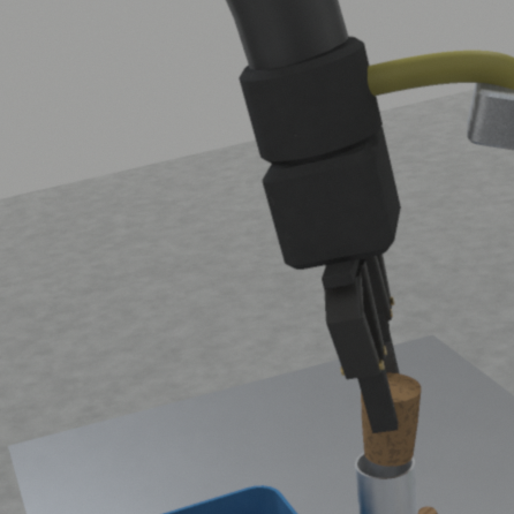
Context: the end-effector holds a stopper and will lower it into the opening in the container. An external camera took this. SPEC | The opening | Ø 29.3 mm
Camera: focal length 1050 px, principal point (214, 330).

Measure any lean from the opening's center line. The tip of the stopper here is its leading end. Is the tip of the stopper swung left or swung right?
It's swung left.
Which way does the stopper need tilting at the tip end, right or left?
Right
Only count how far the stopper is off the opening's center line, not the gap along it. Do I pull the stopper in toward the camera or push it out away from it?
Push it out away from the camera, 4.5 mm.
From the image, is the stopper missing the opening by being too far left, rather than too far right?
No
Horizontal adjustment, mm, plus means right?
-2.4 mm
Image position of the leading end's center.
(388, 452)
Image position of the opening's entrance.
(384, 462)
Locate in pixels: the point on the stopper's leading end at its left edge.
(364, 452)
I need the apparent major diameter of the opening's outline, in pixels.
55
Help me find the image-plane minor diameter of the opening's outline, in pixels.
29
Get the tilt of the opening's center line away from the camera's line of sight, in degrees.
58
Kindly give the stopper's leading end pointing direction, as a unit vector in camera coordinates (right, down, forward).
[0.05, 0.90, 0.44]
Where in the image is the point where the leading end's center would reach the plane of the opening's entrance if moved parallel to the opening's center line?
(389, 467)
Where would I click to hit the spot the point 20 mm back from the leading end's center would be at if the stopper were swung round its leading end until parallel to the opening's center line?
(386, 420)
